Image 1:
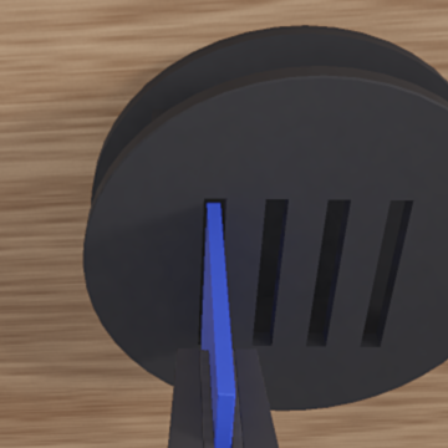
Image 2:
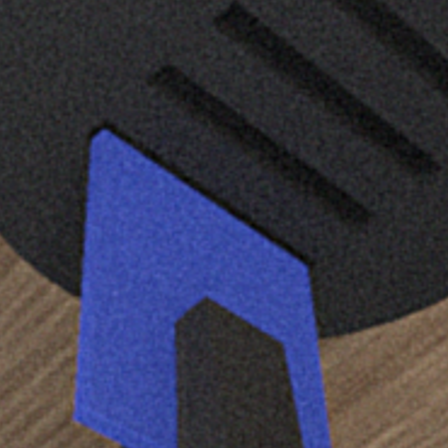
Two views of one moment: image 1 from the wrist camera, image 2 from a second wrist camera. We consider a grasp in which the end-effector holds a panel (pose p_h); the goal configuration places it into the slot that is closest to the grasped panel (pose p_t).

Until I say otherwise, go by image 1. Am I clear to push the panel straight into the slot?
Yes. It's lined up and straight, so guide it straight in.
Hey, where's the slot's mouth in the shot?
(211, 276)
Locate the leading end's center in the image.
(210, 277)
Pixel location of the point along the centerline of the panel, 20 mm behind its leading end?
(213, 341)
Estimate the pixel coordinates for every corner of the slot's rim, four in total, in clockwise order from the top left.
(203, 198), (226, 198), (218, 345), (198, 344)
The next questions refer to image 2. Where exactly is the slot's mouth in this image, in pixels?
(206, 204)
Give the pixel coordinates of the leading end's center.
(204, 206)
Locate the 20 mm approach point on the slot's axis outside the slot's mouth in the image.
(211, 298)
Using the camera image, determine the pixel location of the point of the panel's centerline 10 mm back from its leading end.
(207, 251)
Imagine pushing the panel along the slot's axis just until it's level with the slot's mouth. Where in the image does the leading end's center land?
(204, 205)
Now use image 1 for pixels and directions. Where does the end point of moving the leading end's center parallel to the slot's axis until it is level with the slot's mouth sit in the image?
(210, 277)
